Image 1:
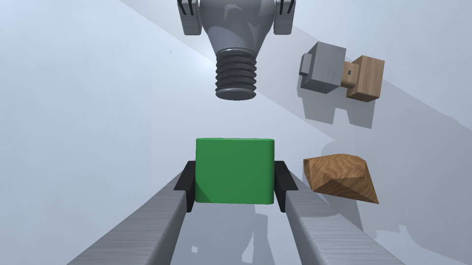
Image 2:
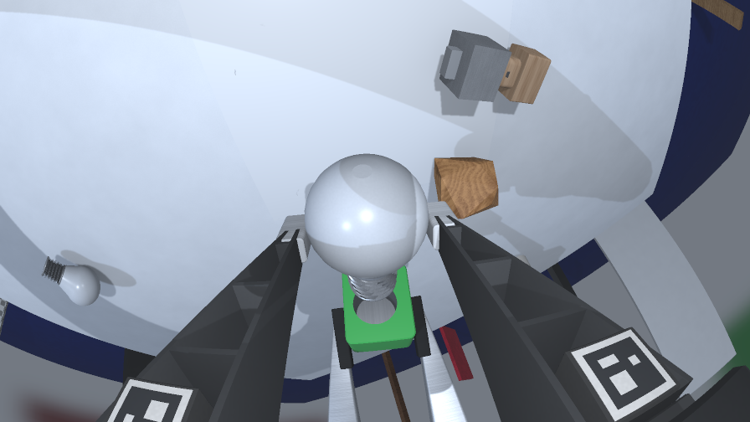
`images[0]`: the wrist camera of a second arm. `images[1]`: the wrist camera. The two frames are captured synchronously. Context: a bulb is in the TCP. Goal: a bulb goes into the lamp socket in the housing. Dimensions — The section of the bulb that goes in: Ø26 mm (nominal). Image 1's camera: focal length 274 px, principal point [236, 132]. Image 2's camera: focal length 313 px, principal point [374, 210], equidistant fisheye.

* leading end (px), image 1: [235, 96]
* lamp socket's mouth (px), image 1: [234, 138]
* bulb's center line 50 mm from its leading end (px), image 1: [237, 19]
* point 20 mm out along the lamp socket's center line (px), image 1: [234, 105]
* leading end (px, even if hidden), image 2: [372, 280]
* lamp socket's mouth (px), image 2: [374, 303]
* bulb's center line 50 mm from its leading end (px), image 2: [367, 225]
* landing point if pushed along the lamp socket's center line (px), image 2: [374, 296]
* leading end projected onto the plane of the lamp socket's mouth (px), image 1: [235, 138]
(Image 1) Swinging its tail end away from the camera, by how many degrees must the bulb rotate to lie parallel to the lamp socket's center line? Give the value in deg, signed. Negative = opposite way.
-5
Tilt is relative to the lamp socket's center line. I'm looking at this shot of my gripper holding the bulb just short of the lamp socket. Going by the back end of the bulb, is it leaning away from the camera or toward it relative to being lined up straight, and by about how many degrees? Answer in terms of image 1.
Away from the camera, 5°
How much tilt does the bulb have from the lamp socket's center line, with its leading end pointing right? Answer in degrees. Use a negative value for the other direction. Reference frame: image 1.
0
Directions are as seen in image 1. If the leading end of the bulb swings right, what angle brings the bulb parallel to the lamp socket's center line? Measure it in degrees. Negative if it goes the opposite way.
0
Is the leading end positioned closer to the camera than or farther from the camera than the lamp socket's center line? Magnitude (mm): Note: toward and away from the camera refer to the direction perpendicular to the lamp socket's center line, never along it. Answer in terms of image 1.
farther, 4.4 mm
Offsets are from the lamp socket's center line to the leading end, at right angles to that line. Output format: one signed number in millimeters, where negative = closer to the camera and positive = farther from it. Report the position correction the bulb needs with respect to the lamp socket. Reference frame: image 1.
-4.4
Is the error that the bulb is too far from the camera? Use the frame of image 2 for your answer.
Yes
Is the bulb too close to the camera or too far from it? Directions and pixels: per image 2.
Too far
